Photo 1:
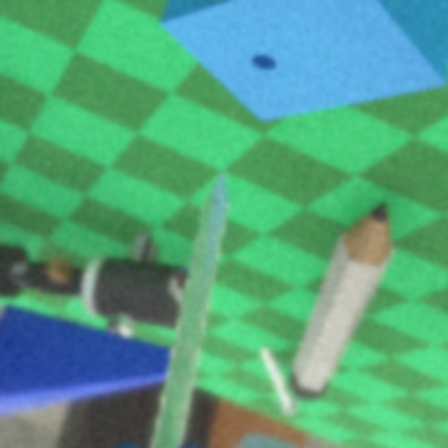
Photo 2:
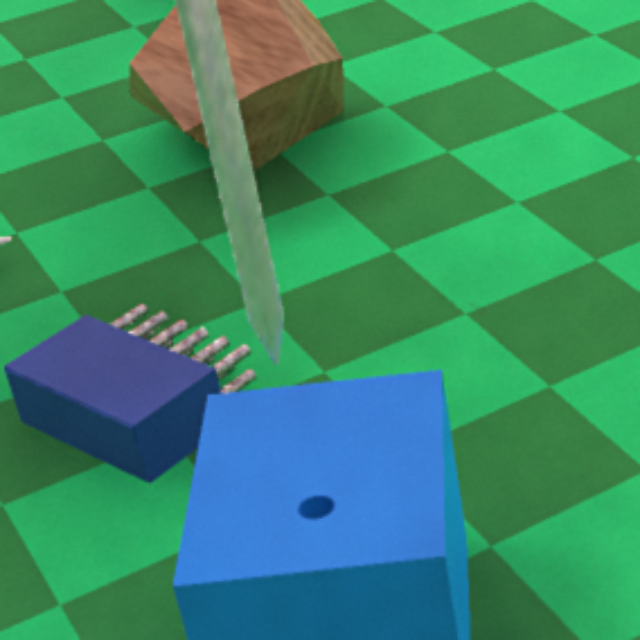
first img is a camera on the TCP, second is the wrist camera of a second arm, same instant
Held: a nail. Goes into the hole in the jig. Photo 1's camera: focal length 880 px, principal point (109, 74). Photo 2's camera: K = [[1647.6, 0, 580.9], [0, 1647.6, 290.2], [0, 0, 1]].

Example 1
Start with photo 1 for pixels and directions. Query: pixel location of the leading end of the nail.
(222, 173)

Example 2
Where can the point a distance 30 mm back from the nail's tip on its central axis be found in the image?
(168, 434)

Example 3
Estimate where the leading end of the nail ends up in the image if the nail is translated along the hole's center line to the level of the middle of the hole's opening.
(252, 62)

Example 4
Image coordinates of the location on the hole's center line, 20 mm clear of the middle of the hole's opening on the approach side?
(227, 203)

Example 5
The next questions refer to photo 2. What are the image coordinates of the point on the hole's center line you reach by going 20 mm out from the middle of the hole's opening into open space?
(275, 313)

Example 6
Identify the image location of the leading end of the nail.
(276, 363)

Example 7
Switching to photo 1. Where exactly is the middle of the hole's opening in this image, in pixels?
(264, 62)

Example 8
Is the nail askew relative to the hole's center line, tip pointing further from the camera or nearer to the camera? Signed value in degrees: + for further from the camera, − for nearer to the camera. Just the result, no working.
+5

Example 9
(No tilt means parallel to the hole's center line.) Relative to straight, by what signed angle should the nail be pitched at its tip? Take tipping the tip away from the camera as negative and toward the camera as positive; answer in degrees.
+5°

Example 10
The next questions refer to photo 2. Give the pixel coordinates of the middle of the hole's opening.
(316, 507)

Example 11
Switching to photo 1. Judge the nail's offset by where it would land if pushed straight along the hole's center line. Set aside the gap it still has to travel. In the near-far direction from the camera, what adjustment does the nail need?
Move it nearer the camera.

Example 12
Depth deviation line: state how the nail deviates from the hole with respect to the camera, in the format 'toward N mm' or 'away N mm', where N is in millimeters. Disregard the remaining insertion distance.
away 1 mm

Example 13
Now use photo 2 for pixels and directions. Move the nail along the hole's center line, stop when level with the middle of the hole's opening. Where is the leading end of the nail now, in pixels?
(309, 518)

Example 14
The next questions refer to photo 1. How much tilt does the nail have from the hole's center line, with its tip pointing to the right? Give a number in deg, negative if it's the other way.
-3

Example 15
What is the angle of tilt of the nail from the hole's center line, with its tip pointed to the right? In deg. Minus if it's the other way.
-3

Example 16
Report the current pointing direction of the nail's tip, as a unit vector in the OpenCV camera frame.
[0.25, -0.76, 0.60]

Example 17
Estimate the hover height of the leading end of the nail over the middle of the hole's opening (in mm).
16 mm
